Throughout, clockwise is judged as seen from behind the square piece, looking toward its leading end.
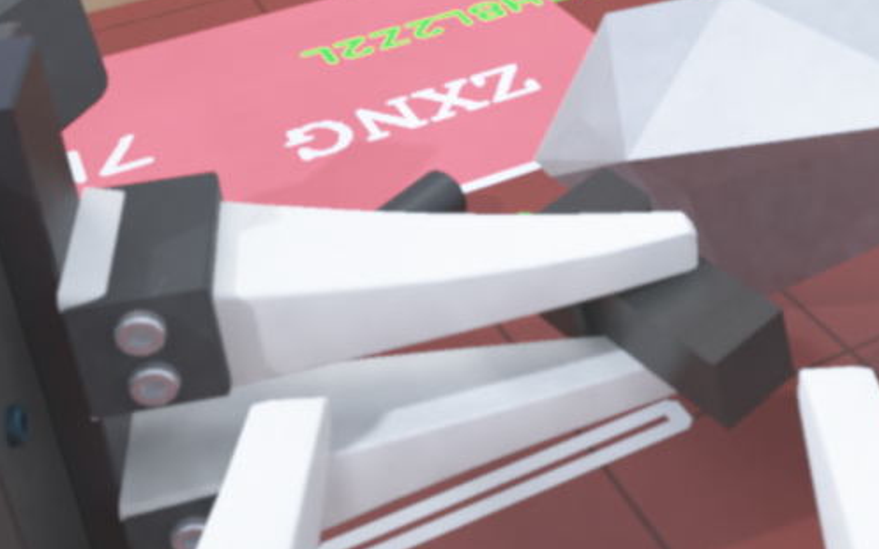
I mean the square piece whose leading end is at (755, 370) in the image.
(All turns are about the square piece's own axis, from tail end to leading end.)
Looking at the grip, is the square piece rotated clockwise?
Yes
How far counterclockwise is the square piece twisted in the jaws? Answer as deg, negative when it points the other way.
-9.9
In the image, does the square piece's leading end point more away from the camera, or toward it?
Toward
